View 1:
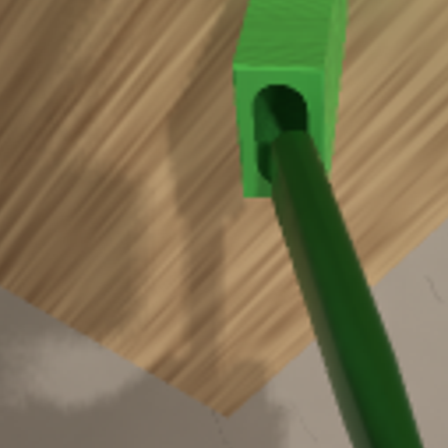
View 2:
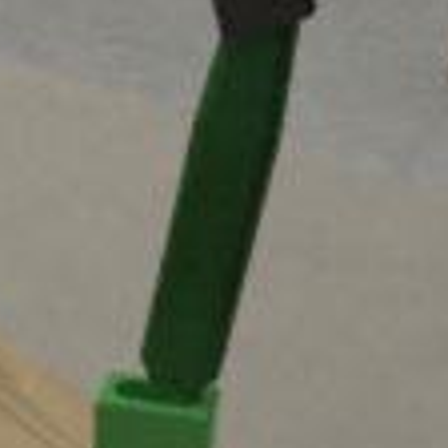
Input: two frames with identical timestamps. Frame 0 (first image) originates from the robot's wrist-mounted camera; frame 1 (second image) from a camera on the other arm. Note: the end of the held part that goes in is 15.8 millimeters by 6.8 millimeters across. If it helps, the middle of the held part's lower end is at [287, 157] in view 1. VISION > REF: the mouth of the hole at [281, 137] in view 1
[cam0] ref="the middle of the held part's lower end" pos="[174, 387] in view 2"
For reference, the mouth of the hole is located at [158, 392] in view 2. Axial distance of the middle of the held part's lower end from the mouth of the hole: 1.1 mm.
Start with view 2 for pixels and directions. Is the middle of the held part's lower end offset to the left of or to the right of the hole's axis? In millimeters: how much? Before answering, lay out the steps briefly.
Leading end at [174, 387], hole at [158, 392]
Gap along the axis ≈ 1.1 mm
Pushed straight in, it lands at [173, 393]
Its miss has a component of 15.1 px to the right
Scale that way ≈ 5.25 px/mm
Offset = 15.1 / 5.25 = 2.9 mm
Final answer: Right, 2.9 mm

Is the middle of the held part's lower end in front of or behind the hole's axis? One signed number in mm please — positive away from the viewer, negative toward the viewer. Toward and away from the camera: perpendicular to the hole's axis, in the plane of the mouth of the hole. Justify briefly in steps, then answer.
View 2: leading end at [174, 387], hole at [158, 392]
View 1: leading end at [287, 157], hole at [281, 137]
Let g be the gap along the axis, d the offset away from view 2's camera, and s the offset to the right in view 2
s ≈ 2.9 mm
In view 2 it looks 1.2 mm out along the axis: 0.88 g + 0.47 d = 1.2
In view 1 it looks 1.4 mm across the axis (right is positive): 0.94 d + 0.35 s = 1.4
Solving: g = 1.1 mm, d = 0.4 mm
Final answer: 0.4

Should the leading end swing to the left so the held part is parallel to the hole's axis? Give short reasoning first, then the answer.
Leading end at [174, 387]
50 mm back along its center line: [242, 108]
If it were straight, that would be at [195, 111]
The difference has a component of 48.6 px to the right
At about 5.91 px/mm, that's 48.6 / 5.91 = 8.2 mm
Its tail end leans asin(8.2 / 50) = 9° that way, so its leading end points to the left
Final answer: No

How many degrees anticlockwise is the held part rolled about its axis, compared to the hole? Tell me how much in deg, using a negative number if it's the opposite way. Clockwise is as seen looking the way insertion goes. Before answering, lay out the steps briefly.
Across its leading end, its midline runs from [150, 381] to [198, 394]
Matched to the hole, that would run from [150, 381] to [198, 394]
So it's rolled about 0°
Final answer: 0

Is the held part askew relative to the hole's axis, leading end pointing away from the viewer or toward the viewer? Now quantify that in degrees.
Toward, 16°

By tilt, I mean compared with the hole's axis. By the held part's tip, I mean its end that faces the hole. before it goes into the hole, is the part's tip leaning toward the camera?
yes
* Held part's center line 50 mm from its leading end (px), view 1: [376, 412]
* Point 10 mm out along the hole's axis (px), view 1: [275, 173]
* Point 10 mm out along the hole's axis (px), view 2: [162, 344]
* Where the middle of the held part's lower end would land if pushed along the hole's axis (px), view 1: [288, 153]

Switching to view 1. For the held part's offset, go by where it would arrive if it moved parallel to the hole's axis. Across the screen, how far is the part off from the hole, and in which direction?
1.4 mm to the right

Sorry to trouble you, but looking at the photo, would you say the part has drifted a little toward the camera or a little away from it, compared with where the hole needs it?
away

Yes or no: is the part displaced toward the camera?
No
